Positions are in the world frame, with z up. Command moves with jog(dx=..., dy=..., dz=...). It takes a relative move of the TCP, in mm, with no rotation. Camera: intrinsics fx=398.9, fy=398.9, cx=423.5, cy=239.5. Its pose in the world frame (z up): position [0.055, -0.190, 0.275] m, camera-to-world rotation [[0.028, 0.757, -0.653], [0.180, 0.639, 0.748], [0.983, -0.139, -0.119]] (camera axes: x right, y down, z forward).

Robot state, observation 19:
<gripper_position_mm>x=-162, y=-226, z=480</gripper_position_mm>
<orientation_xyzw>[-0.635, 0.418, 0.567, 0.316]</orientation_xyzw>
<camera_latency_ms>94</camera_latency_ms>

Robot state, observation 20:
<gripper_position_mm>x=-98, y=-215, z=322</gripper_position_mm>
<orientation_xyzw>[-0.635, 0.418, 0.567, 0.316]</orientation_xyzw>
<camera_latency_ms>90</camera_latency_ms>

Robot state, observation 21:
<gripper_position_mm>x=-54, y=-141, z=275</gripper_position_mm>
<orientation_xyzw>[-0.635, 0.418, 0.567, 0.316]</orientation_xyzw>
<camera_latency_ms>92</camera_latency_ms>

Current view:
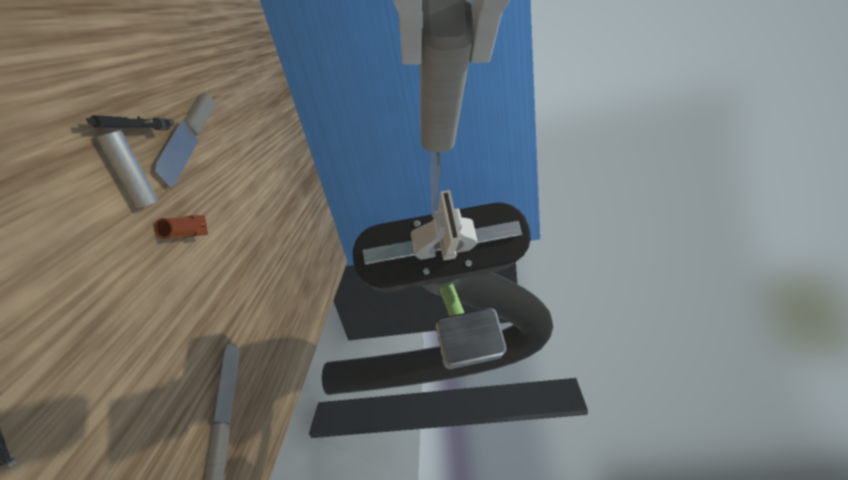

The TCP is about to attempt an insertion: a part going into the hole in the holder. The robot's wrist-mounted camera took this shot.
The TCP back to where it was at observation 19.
jog(dx=-108, dy=-85, dz=205)
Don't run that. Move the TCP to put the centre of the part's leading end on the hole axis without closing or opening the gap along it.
jog(dx=6, dy=5, dz=10)
